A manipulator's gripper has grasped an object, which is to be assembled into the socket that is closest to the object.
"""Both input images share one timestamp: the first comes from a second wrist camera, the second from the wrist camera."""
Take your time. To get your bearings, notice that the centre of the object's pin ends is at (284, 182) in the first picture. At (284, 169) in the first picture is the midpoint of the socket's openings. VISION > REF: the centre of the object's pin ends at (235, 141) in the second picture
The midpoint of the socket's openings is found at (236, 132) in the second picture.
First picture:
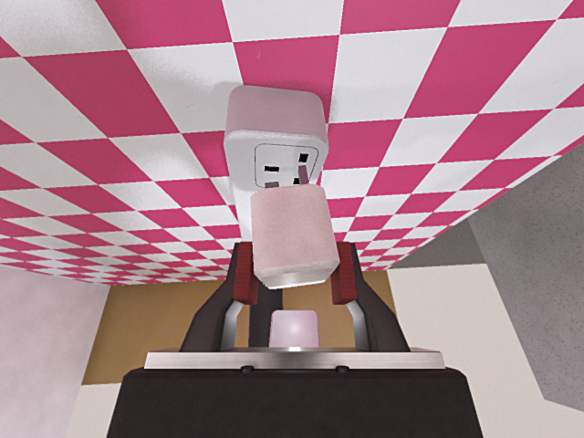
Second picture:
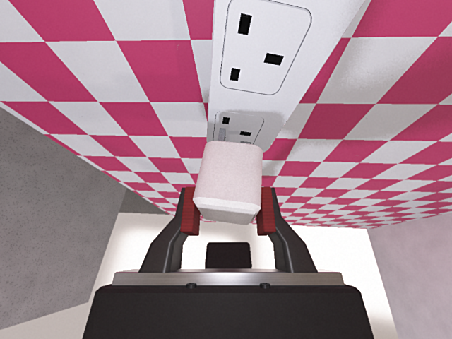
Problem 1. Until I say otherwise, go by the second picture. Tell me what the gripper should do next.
Tilt the object's tail end 4° right, pivoting on its leading end. Twist it 8° clockwise, as seen from its tail end. Then guide it straight in.
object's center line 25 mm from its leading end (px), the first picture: (289, 221)
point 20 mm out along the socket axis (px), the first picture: (285, 198)
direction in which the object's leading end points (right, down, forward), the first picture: [-0.13, -0.91, 0.40]
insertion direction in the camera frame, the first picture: [-0.05, -0.91, 0.42]
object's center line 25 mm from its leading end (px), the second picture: (231, 170)
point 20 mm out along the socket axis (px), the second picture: (235, 154)
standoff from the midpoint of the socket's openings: 9 mm
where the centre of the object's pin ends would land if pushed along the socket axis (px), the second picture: (236, 132)
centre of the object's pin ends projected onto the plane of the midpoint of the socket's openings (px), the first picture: (284, 169)
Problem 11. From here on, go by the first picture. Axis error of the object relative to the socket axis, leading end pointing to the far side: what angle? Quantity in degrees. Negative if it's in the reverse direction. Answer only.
-1
